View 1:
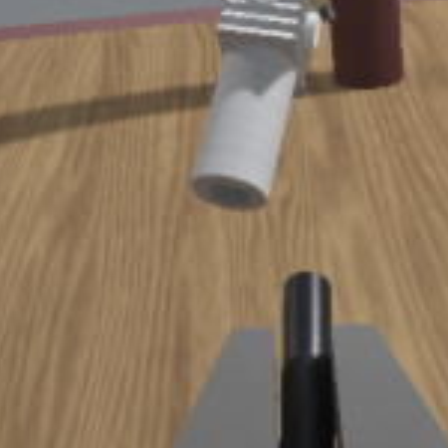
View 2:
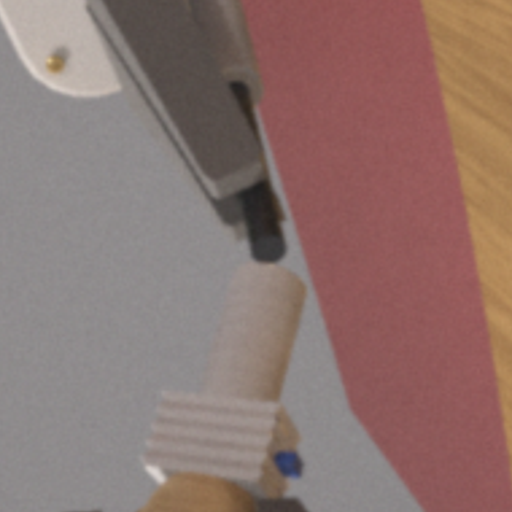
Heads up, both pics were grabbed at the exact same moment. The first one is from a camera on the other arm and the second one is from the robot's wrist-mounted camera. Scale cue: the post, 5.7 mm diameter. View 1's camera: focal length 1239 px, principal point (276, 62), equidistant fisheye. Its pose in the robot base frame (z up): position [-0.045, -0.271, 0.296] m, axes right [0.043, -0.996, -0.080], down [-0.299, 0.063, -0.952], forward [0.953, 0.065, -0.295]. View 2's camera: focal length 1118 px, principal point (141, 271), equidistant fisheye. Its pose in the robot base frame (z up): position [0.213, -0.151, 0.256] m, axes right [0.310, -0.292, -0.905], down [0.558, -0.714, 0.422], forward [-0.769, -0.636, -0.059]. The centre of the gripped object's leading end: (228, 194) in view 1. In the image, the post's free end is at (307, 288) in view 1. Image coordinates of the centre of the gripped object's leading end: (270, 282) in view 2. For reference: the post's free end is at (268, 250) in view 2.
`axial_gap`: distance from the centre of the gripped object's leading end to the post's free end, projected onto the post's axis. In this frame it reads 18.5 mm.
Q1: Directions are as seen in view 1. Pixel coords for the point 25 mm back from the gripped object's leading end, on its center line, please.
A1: (267, 35)
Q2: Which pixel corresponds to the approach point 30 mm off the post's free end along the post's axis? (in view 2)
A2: (297, 393)
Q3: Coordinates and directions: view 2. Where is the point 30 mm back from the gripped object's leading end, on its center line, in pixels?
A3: (212, 486)
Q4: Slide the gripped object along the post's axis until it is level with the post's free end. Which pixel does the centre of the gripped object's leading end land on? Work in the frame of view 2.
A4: (253, 199)
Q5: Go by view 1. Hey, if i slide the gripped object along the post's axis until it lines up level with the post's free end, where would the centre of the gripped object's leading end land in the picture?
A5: (220, 293)
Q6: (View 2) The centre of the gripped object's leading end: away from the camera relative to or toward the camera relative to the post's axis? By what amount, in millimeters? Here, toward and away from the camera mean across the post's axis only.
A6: Toward, 10.3 mm
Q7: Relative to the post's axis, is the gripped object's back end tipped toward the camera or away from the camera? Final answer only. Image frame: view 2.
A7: Away
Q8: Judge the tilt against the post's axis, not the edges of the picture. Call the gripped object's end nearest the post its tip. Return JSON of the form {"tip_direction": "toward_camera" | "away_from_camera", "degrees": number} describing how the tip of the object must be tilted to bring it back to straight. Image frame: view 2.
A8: {"tip_direction": "away_from_camera", "degrees": 16}
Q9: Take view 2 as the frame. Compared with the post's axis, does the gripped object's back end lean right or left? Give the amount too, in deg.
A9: Left, 23 degrees
